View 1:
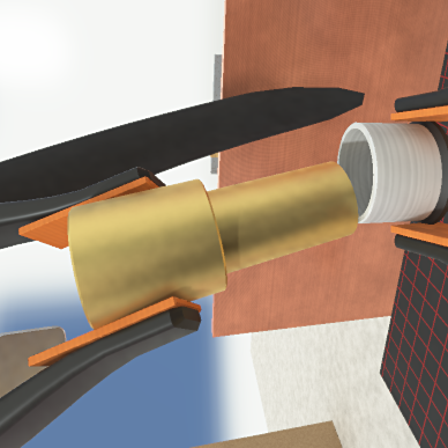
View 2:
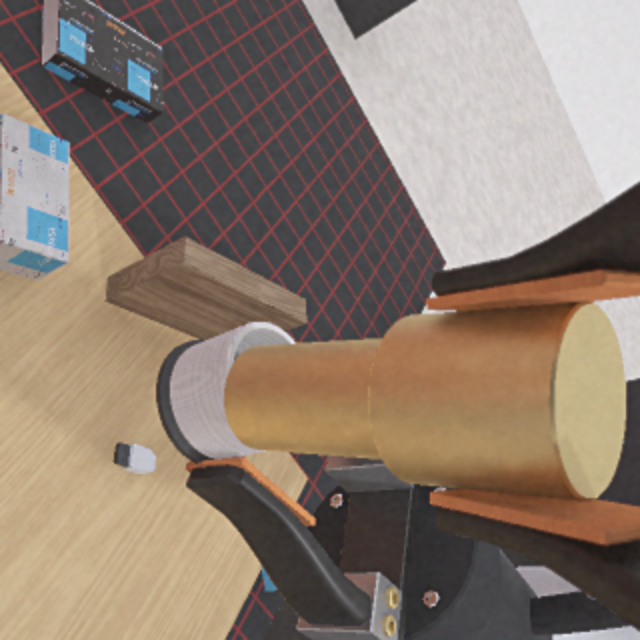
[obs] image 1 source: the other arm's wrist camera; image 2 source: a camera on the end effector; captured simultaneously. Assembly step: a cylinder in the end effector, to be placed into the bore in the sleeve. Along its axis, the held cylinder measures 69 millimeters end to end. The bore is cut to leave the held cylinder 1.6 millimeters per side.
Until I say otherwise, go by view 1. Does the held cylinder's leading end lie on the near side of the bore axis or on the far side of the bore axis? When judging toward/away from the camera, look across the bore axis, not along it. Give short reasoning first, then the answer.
View 1: leading end at [338, 198], bore at [354, 172]
View 2: leading end at [262, 397], bore at [274, 382]
Let g be the gap along the axis, d the offset away from view 1's camera, and s the offset downward in view 1
s ≈ 7.3 mm
In view 1 it looks 4.6 mm out along the axis: 0.92 g + 0.39 d - 0.01 s = 4.6
In view 2 it looks -3.5 mm out along the axis: 0.76 g - 0.5 d - 0.4 s = -3.5
Solving: g = 2.8 mm, d = 5.4 mm
So: Far side
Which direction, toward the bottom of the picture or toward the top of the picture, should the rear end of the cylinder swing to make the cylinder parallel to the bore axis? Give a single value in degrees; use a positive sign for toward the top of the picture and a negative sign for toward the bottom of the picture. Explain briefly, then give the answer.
Leading end at [338, 198]
50 mm back along its center line: [165, 246]
If it were straight, that would be at [161, 203]
The difference has a component of 41.9 px toward the bottom of the picture
At about 3.89 px/mm, that's 41.9 / 3.89 = 10.8 mm
Its rear end leans asin(10.8 / 50) = 12° that way, so its leading end points toward the top of the picture
So: 12
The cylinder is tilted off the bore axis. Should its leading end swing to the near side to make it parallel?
Yes
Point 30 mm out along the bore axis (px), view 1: [250, 173]
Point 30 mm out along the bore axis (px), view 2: [384, 347]
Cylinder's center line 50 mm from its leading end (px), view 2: [476, 399]
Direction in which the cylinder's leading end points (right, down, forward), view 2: [-0.73, 0.01, 0.68]
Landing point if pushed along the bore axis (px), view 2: [252, 400]
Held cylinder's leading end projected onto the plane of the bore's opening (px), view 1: [347, 197]
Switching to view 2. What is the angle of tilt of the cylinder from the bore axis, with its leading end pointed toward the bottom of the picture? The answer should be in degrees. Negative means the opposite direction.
-13
